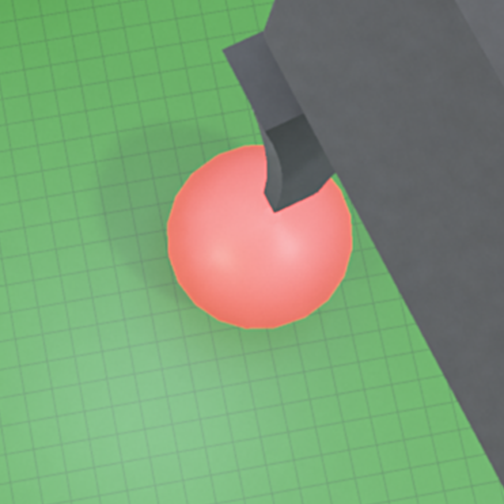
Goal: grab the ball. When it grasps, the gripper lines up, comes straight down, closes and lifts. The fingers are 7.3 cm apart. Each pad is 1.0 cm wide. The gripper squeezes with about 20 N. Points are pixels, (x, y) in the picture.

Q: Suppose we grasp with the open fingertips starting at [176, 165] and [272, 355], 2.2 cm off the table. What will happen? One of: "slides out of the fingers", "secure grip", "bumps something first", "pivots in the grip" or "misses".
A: secure grip
